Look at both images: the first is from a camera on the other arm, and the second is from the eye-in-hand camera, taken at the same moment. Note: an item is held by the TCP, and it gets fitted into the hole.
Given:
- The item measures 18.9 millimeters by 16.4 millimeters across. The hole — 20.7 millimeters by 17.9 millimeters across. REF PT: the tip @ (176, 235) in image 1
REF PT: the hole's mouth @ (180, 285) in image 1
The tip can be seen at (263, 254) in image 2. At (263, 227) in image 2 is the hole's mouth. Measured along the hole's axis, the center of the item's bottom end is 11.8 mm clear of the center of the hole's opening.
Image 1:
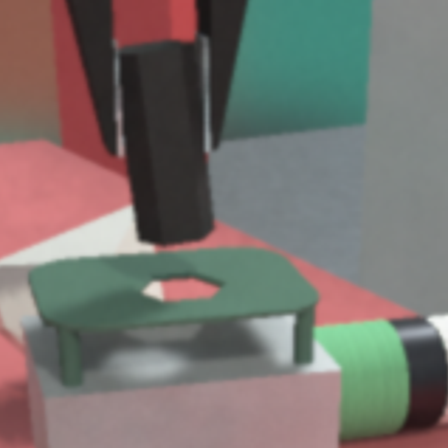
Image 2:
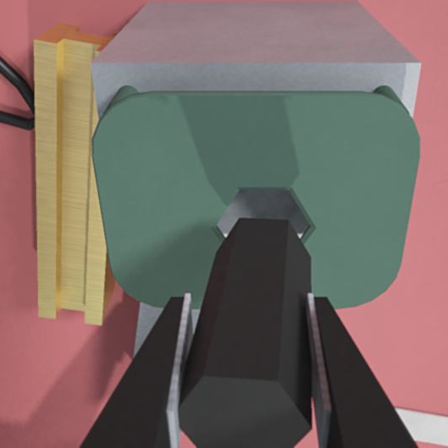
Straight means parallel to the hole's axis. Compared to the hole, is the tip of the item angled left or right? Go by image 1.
Right.
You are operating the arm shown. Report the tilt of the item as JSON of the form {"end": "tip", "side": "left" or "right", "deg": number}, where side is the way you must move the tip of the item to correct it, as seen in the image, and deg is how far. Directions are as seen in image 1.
{"end": "tip", "side": "left", "deg": 5.6}
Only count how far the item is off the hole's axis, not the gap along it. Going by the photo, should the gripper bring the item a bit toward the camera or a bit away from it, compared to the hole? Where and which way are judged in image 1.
A bit toward the camera, 0.9 mm.
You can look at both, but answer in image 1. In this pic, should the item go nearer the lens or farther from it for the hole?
Nearer
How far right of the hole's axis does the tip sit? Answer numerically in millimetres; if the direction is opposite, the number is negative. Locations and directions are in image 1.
-0.5
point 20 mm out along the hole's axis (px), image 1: (177, 201)
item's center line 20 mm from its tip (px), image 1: (165, 147)
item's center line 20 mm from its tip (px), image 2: (254, 320)
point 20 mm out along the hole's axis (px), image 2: (265, 284)
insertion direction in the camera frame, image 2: [0.00, -0.51, 0.86]
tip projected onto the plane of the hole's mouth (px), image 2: (262, 223)
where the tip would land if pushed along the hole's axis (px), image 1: (178, 284)
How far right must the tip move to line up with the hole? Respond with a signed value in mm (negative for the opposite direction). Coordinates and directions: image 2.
0.3
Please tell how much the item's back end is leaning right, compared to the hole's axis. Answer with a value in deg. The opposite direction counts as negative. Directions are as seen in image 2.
-5.4
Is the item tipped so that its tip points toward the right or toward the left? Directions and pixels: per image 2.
Its tip points toward the right.
